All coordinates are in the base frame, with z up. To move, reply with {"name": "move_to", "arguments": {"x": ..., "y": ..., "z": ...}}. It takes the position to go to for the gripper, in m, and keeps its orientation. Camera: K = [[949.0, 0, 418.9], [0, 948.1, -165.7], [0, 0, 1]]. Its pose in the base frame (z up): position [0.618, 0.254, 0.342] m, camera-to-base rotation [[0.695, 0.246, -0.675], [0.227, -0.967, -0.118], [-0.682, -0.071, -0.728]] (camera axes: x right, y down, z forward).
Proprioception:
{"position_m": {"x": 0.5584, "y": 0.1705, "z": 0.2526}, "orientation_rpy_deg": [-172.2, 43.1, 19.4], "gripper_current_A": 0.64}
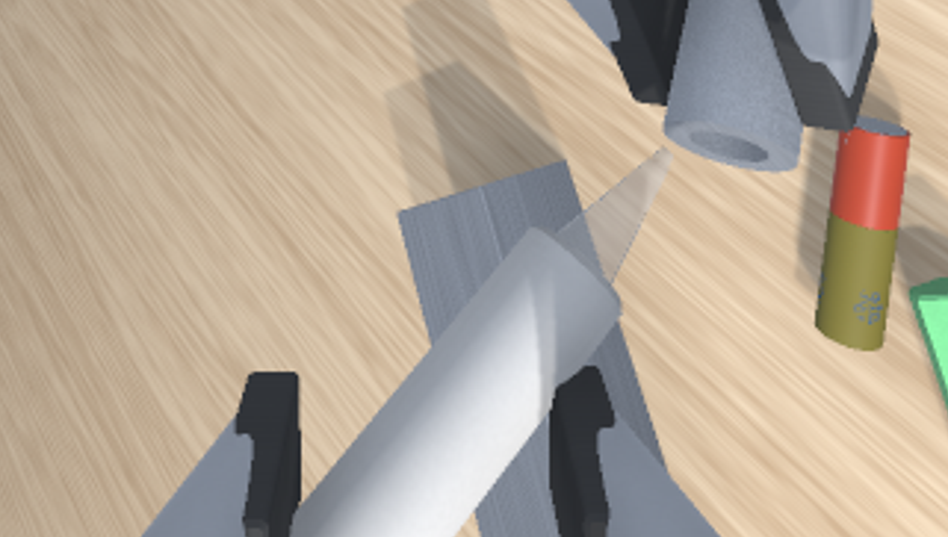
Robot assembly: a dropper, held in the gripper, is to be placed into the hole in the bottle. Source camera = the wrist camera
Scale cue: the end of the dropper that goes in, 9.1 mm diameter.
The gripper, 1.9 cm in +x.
{"name": "move_to", "arguments": {"x": 0.5774, "y": 0.1705, "z": 0.2526}}
